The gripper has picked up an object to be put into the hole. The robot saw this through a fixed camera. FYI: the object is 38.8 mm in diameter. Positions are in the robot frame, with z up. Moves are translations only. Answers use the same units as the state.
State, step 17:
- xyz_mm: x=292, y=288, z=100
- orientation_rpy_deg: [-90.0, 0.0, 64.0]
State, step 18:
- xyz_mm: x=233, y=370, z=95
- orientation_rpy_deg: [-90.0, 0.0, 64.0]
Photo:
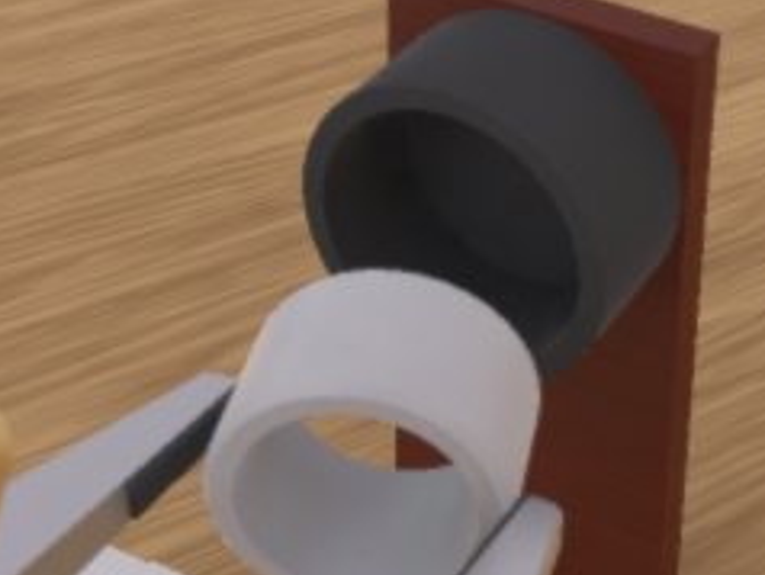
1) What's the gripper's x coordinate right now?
233

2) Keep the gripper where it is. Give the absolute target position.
x=233, y=370, z=95

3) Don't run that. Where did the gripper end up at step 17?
x=292, y=288, z=100

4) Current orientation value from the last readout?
[-90.0, 0.0, 64.0]
